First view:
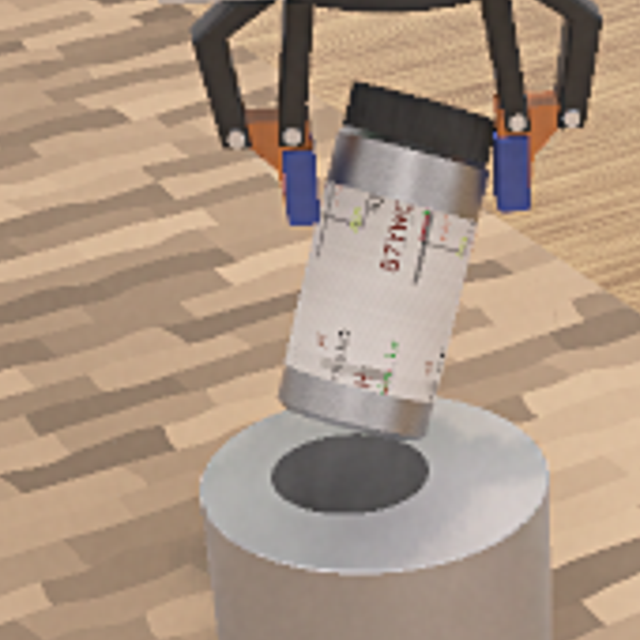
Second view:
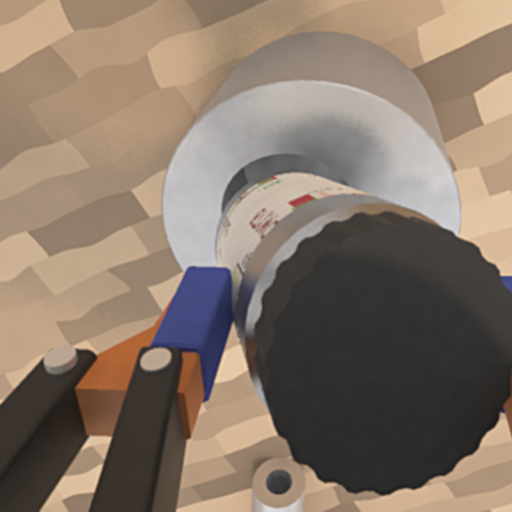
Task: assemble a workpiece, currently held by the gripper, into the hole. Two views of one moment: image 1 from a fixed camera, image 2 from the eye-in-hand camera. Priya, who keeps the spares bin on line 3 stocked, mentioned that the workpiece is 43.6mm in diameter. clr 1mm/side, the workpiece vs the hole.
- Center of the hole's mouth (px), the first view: (350, 473)
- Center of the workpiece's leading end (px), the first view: (350, 422)
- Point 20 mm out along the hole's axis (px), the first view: (345, 411)
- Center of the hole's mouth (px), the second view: (289, 215)
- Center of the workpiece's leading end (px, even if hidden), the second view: (286, 240)
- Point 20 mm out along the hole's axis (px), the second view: (281, 250)
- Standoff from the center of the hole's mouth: 16.0 mm
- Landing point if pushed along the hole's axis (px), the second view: (293, 213)
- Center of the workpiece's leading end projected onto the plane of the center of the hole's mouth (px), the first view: (354, 471)

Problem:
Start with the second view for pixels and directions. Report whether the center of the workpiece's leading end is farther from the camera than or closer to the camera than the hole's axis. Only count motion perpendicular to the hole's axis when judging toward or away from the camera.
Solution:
Closer

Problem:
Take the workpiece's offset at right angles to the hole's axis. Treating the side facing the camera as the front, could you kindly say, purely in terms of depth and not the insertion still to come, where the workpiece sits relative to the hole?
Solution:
In front of it

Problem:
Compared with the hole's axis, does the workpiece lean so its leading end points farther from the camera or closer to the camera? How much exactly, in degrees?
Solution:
26° farther

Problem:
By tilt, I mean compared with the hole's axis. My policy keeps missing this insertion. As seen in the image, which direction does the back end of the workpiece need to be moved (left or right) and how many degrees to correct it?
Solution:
Left, 13 degrees

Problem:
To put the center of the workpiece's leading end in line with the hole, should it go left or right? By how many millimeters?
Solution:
1.0 mm left

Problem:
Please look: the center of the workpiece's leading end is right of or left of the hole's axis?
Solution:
Right
